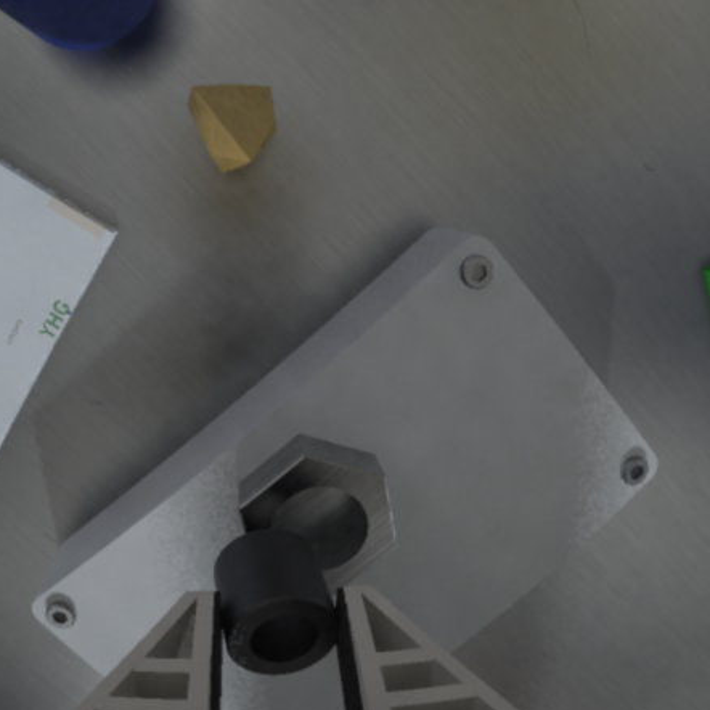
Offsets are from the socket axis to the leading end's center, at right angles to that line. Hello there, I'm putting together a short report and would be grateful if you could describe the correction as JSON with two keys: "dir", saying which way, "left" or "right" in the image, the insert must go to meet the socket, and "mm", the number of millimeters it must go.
{"dir": "right", "mm": 9.7}
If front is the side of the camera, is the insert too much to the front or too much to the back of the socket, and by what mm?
Too much to the back, 0.7 mm.
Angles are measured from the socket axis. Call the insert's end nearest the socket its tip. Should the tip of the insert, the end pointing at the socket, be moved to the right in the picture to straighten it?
Yes
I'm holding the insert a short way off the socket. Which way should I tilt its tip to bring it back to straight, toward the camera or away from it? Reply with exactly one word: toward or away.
away
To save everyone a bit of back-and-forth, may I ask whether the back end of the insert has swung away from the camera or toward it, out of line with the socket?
Away
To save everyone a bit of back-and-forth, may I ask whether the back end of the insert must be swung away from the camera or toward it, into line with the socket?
Toward
